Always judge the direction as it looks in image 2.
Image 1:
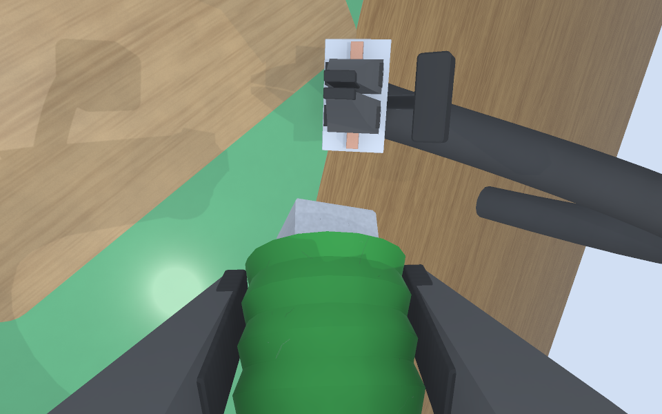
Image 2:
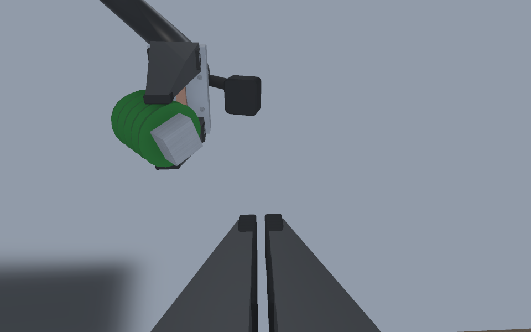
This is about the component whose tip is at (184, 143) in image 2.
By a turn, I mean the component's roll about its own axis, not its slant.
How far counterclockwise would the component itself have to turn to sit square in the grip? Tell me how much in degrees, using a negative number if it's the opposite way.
-19
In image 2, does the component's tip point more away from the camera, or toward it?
toward
